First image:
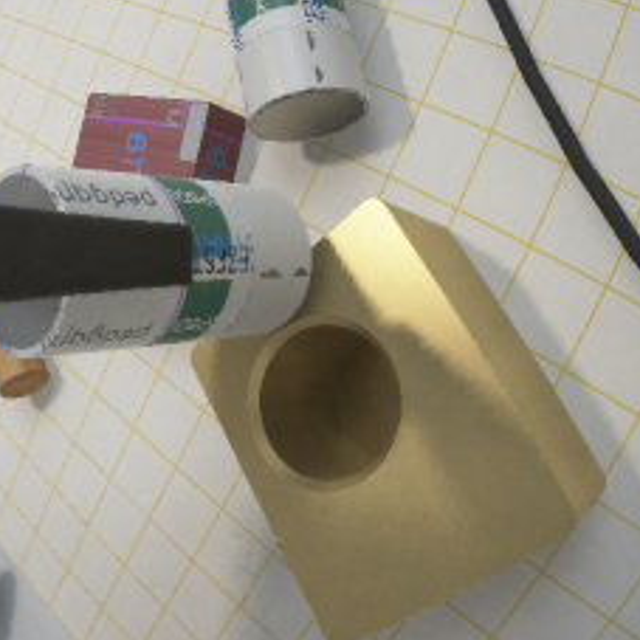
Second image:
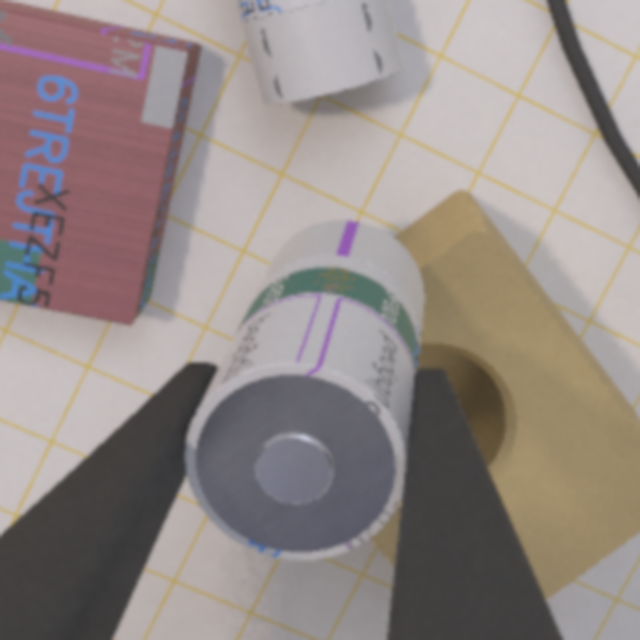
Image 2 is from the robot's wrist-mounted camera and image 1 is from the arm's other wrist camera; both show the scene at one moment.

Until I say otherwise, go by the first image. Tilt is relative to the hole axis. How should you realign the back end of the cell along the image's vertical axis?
Tilt it up
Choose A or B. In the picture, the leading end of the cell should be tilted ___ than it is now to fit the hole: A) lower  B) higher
A
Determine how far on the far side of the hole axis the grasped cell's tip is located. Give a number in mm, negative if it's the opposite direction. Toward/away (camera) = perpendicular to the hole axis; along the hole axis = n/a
+18
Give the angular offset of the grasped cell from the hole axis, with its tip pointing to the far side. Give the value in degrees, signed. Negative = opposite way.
-5
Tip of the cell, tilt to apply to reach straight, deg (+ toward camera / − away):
-5°
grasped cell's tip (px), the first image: (252, 259)
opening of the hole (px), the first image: (319, 403)
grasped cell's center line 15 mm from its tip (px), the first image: (206, 260)
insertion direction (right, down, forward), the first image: [0.68, 0.11, 0.73]
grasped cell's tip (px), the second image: (344, 294)
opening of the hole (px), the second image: (429, 427)
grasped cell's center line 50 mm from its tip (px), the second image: (307, 425)
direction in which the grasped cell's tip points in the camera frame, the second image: [0.02, -0.25, 0.97]
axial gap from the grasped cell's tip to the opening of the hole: 2 mm
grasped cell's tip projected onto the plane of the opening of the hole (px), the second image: (344, 291)
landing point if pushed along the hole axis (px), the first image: (258, 260)
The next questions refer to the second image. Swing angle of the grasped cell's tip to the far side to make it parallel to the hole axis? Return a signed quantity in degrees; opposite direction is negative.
+6
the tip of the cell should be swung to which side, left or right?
left
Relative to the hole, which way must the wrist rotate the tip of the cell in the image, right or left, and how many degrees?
Left, 6 degrees
